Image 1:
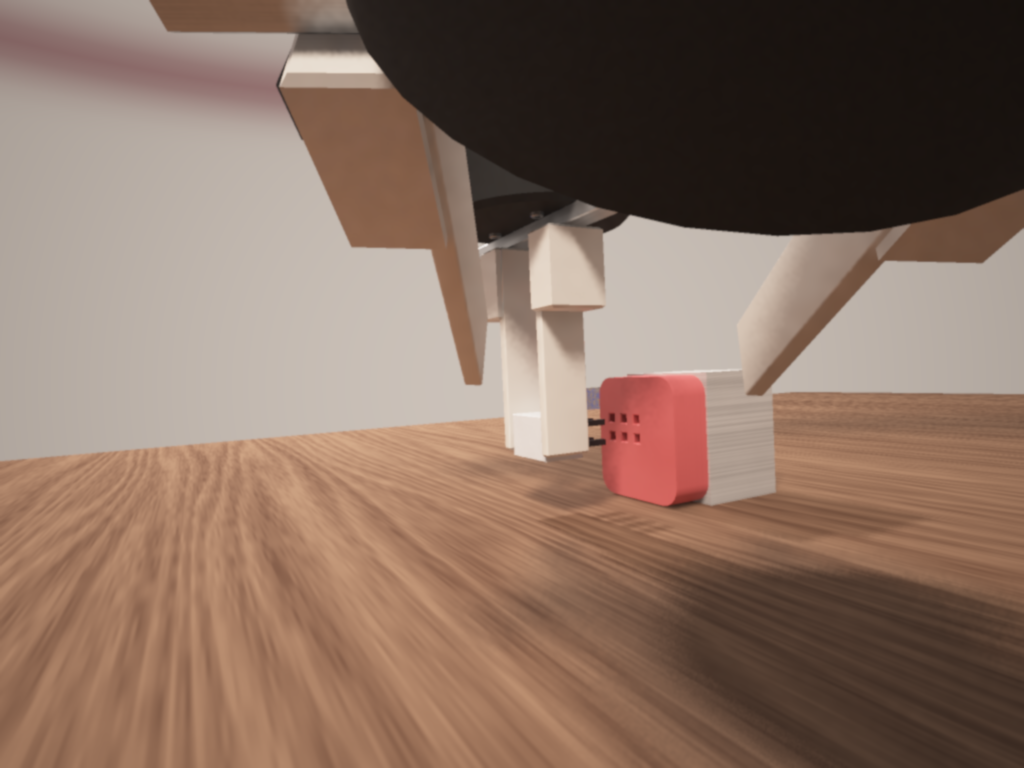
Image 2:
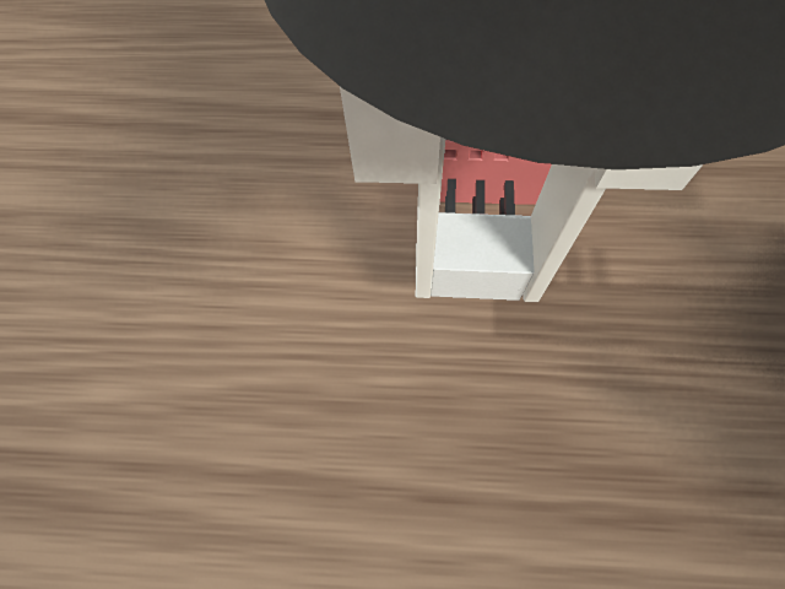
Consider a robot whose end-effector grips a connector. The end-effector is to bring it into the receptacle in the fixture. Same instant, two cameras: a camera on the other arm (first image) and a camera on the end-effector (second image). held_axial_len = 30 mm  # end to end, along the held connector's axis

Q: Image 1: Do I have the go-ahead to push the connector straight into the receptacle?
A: Yes. It's lined up and straight, so slide it straight in.
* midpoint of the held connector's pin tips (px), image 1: (592, 430)
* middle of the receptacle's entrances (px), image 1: (623, 427)
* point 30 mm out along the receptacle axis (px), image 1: (564, 434)
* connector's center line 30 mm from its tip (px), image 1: (529, 437)
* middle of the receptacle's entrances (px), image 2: (477, 146)
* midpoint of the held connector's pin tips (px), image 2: (478, 190)
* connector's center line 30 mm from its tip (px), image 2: (478, 284)
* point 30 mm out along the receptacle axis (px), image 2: (479, 231)
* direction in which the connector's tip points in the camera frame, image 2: [0.06, -0.91, 0.41]
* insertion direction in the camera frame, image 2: [0.05, -0.91, 0.41]
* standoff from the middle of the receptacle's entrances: 16 mm
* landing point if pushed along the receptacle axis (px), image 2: (477, 145)
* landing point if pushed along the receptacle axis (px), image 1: (623, 427)
